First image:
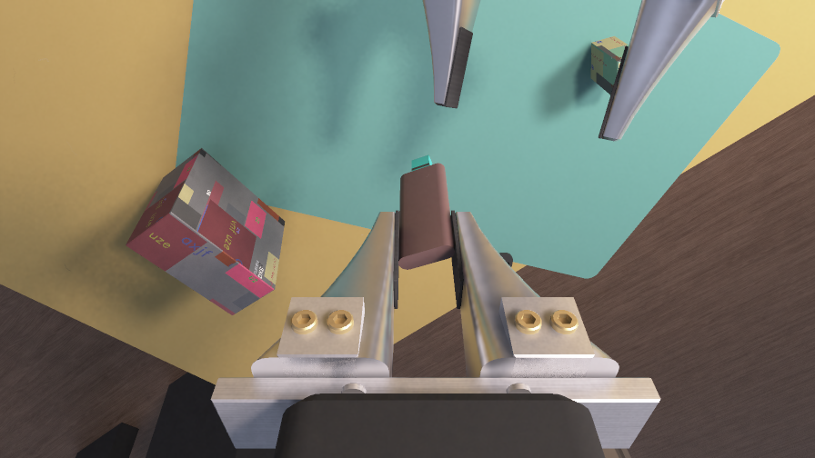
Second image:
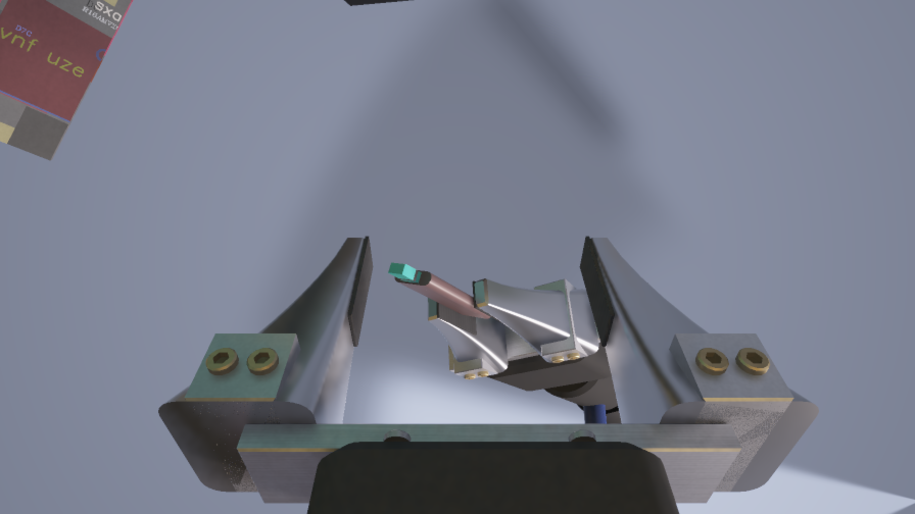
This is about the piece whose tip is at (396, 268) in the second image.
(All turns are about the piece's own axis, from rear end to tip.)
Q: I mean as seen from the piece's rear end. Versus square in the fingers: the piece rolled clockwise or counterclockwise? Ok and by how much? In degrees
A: 22° counterclockwise
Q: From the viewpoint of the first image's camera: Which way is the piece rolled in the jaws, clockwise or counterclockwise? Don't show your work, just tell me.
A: Counterclockwise
